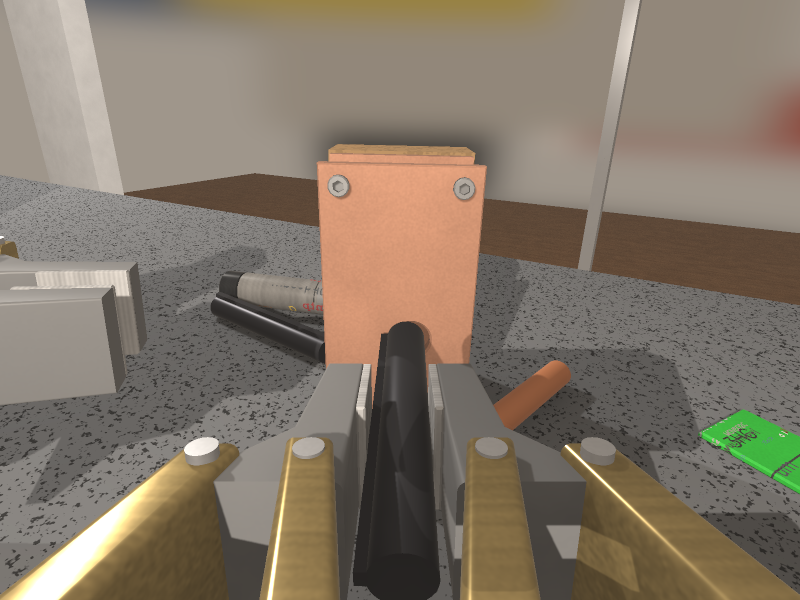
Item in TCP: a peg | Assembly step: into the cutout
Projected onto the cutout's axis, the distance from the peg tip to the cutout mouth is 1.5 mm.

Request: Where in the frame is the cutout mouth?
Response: (410, 340)
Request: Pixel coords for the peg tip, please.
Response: (405, 338)
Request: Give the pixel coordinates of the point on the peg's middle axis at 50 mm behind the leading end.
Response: (404, 458)
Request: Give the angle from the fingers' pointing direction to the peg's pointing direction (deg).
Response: 6°
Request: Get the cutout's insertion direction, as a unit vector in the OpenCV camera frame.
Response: [0.00, -0.38, 0.92]
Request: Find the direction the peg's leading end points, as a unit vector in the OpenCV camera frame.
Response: [0.02, -0.38, 0.92]
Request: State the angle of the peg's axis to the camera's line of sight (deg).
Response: 27°
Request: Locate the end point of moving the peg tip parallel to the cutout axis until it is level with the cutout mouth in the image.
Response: (405, 335)
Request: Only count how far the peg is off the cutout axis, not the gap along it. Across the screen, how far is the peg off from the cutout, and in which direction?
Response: 1 mm to the left
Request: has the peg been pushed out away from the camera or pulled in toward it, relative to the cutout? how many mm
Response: pulled in toward the camera, 1 mm
